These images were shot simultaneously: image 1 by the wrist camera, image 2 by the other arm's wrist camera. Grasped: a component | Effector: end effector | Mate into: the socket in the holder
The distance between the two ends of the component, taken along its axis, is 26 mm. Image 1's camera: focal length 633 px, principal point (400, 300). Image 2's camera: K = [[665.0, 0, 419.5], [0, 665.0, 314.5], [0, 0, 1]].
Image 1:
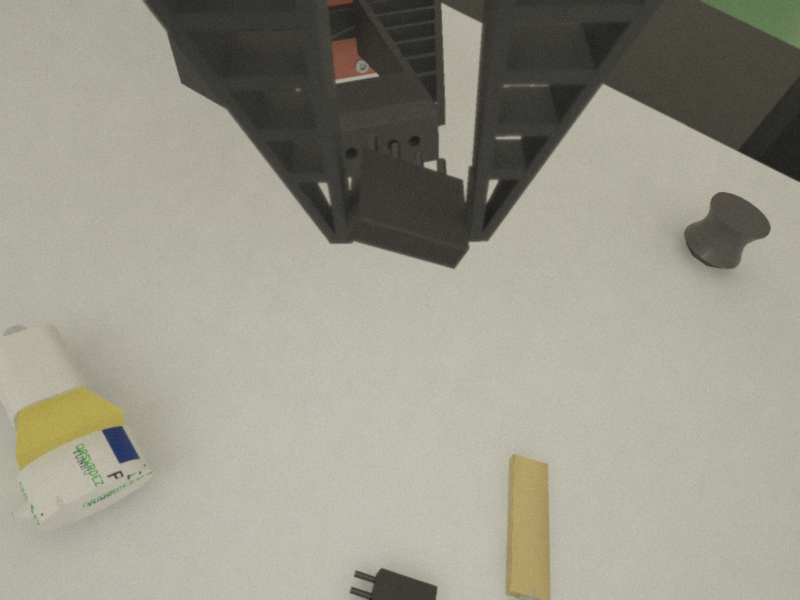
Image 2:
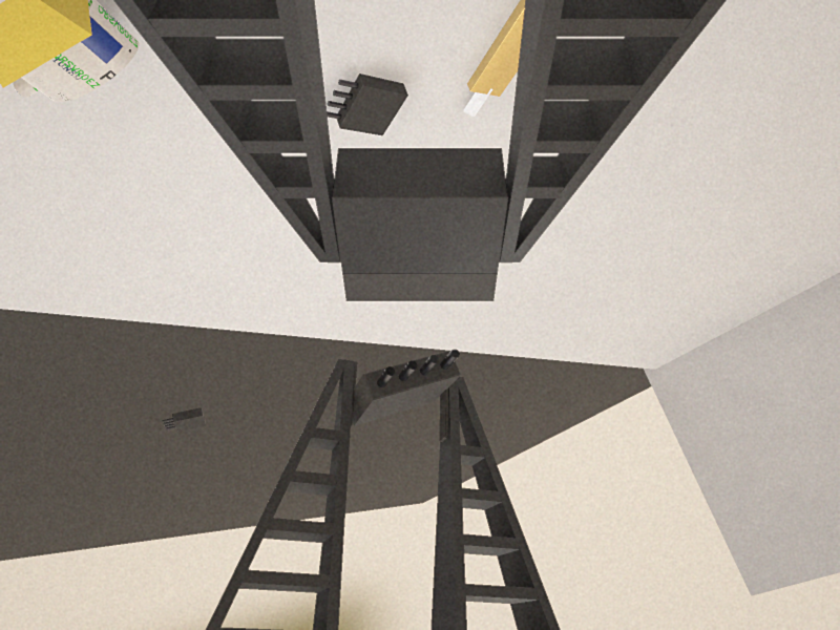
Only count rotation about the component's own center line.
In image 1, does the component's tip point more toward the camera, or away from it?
Away
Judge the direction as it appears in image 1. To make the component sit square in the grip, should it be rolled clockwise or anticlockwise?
Anticlockwise
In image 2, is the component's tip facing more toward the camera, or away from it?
Toward
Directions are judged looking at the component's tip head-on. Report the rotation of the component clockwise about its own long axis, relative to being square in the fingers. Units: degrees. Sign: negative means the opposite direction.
-24
